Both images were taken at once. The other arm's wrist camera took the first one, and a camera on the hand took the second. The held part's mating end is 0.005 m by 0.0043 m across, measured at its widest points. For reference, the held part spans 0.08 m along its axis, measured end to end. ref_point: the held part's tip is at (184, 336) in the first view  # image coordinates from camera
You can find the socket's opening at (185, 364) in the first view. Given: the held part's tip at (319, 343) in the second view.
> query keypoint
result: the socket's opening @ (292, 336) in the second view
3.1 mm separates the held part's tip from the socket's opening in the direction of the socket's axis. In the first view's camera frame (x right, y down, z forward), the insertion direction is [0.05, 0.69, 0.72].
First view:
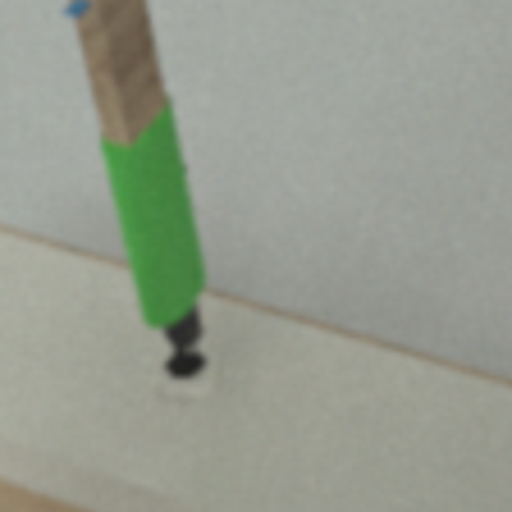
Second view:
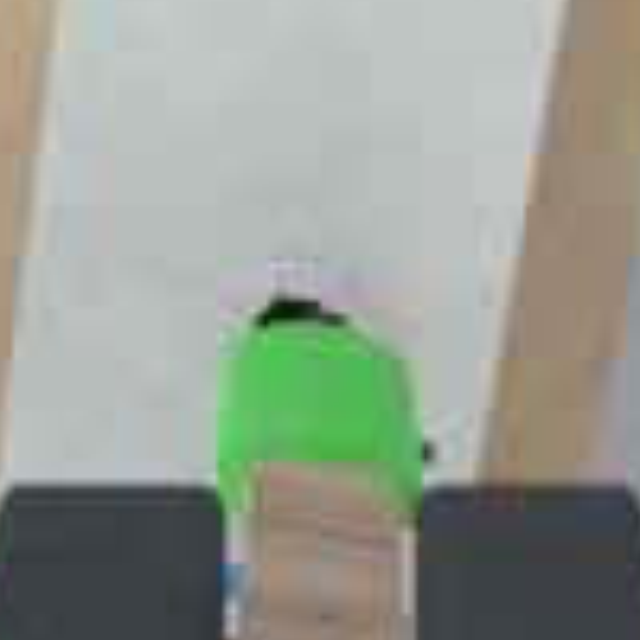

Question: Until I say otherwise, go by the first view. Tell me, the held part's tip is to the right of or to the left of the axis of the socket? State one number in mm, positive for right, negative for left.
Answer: 1
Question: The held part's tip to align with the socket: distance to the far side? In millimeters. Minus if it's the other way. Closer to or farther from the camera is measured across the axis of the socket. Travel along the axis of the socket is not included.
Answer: -2
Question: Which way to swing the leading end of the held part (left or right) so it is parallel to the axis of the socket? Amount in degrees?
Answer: 0°
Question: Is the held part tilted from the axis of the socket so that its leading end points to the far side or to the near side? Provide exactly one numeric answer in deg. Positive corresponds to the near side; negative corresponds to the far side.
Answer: 0
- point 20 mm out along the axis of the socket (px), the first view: (159, 246)
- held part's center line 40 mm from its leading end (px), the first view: (125, 76)
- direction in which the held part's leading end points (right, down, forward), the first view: [0.06, 0.69, 0.72]
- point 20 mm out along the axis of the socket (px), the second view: (291, 418)
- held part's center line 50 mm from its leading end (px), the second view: (319, 584)
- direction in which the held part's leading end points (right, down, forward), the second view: [0.00, -0.36, 0.93]
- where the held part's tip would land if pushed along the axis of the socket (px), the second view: (319, 331)
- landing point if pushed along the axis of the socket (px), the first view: (188, 353)
